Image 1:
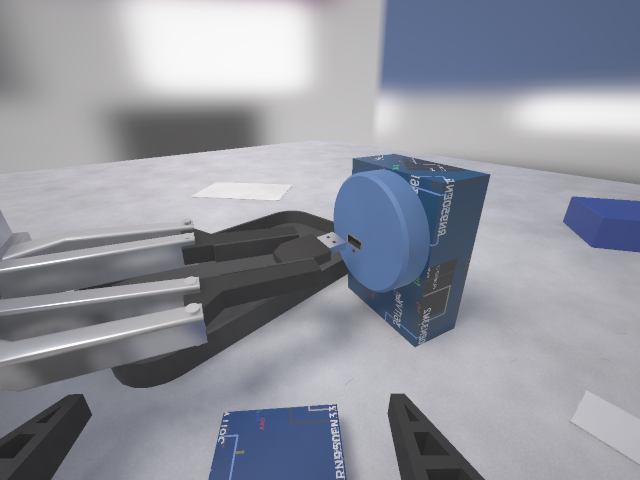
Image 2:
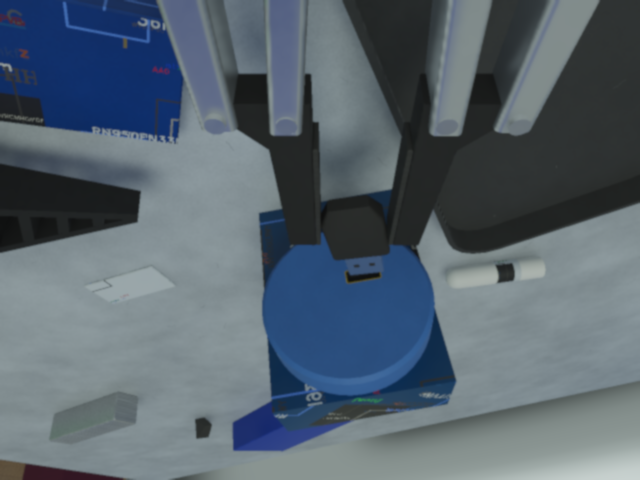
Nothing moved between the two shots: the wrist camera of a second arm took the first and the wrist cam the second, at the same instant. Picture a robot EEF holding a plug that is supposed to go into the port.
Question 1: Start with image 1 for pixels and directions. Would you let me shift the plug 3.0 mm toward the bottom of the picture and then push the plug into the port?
Not yet. Swing the plug's tail end 5° toward the top of the picture and 4° to the far side, pivoting on its tip. Turn it 8° counterclockwise, as seen from its tail end. Then make that move, and slide it straight in.
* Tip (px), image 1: [339, 240]
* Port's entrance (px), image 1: [354, 242]
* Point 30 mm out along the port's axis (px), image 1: [305, 254]
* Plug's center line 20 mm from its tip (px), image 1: [308, 251]
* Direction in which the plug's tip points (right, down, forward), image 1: [0.82, -0.29, 0.49]
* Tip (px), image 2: [366, 268]
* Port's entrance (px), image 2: [363, 274]
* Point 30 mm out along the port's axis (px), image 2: [358, 228]
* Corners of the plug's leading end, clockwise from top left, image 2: [349, 264], [383, 261], [384, 271], [349, 275]
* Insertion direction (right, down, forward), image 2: [0.11, 0.55, 0.83]
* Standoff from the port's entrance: 8.8 mm
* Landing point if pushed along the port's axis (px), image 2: [367, 280]
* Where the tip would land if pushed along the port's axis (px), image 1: [353, 236]
